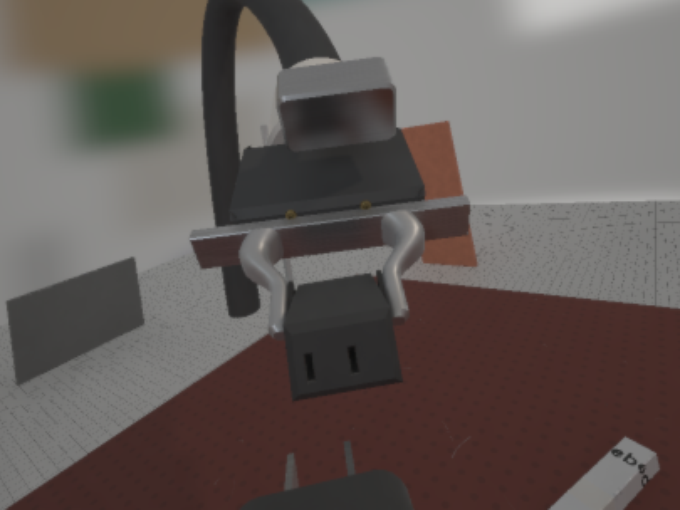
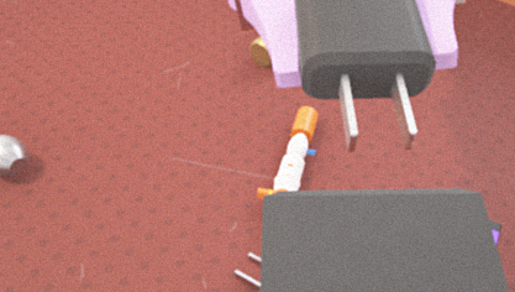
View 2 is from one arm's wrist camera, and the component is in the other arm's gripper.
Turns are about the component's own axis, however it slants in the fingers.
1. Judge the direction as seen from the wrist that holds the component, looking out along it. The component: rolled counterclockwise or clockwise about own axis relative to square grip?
Counterclockwise
